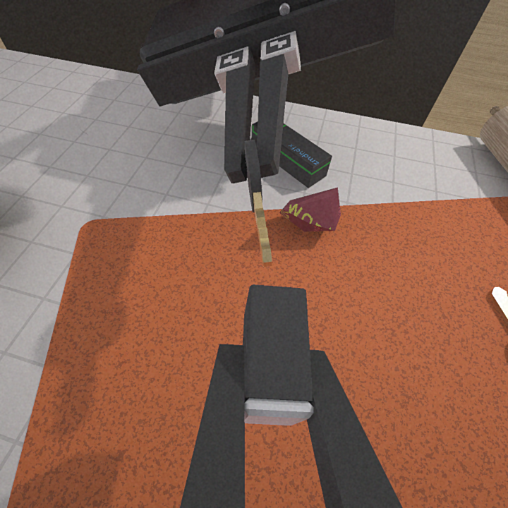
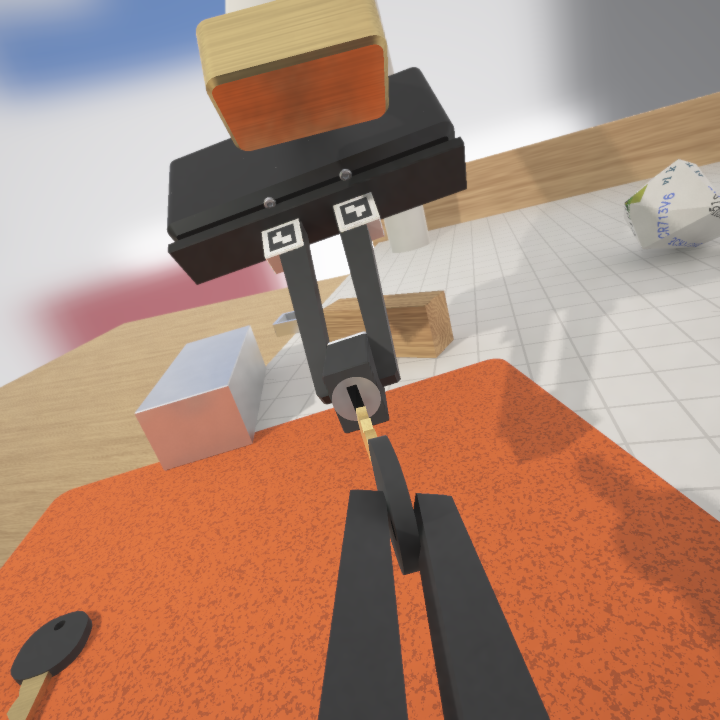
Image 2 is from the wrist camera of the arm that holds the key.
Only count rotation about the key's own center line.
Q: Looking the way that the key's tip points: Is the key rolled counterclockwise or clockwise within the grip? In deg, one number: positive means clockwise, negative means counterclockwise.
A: -15
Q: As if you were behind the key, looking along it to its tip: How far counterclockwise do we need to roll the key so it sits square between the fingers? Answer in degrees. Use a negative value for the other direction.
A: -15
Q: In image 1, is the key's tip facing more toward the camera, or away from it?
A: toward
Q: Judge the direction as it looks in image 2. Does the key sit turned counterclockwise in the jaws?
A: yes
